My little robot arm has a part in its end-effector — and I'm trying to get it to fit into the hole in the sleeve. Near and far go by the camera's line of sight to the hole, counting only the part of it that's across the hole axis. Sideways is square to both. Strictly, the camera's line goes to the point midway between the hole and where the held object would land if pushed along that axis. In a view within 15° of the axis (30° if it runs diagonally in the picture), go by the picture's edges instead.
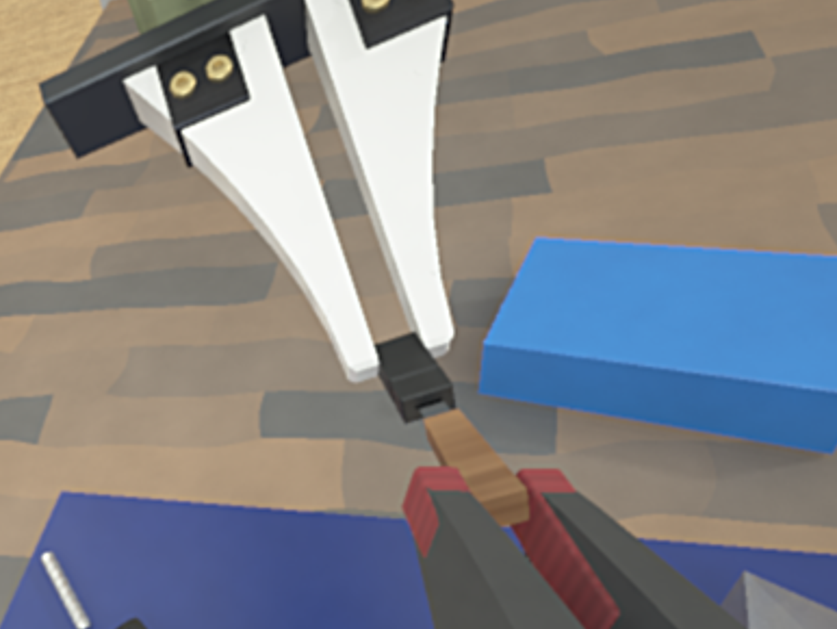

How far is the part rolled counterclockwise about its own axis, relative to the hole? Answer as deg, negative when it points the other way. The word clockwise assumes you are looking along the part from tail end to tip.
0
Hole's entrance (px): [428, 405]
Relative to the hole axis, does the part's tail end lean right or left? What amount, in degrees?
0°
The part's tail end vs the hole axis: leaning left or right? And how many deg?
0°
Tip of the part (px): [432, 407]
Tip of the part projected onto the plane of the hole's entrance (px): [429, 404]
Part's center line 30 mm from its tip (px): [498, 510]
